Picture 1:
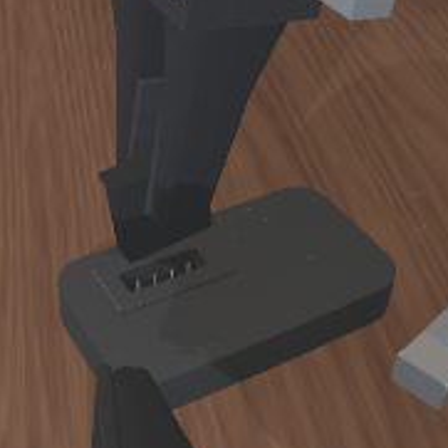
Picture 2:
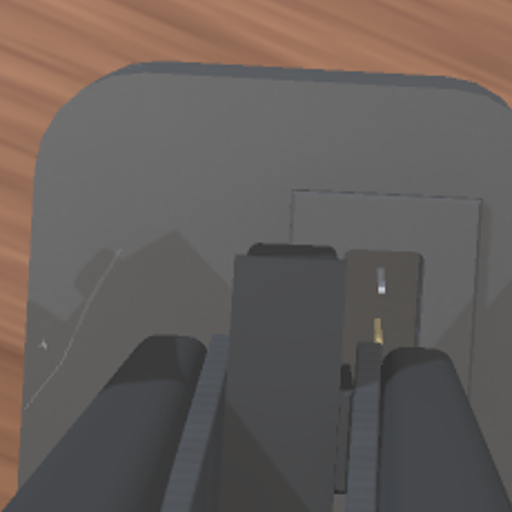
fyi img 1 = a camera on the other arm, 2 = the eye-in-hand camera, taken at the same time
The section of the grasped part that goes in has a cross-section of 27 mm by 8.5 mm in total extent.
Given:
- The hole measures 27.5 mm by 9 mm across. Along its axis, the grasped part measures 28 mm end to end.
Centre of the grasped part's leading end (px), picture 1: (165, 236)
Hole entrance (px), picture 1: (163, 269)
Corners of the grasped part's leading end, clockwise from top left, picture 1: (116, 247), (198, 210), (213, 226), (130, 264)
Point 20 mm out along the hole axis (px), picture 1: (164, 219)
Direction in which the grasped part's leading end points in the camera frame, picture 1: [0.16, 0.78, 0.61]
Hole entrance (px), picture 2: (377, 372)
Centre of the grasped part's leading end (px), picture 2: (285, 385)
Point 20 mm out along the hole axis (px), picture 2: (380, 430)
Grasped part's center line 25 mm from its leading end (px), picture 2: (280, 434)
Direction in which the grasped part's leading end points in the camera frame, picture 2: [-0.10, 0.10, 0.99]
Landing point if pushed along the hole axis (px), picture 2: (294, 325)
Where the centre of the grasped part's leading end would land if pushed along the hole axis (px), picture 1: (164, 293)

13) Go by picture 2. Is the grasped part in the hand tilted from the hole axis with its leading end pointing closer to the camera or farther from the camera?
Farther

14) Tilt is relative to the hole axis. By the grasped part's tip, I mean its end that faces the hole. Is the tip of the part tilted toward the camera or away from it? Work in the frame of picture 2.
away

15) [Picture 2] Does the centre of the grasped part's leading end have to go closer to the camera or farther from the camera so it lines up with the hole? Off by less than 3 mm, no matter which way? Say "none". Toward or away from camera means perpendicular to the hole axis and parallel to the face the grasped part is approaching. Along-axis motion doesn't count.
Farther

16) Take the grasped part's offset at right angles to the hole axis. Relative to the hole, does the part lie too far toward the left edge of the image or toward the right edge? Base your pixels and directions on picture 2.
It lies too far toward the left edge.

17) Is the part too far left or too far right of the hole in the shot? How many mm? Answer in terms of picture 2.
Left, 9.5 mm

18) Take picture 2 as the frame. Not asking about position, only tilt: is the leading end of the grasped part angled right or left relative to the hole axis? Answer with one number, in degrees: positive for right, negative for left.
-1
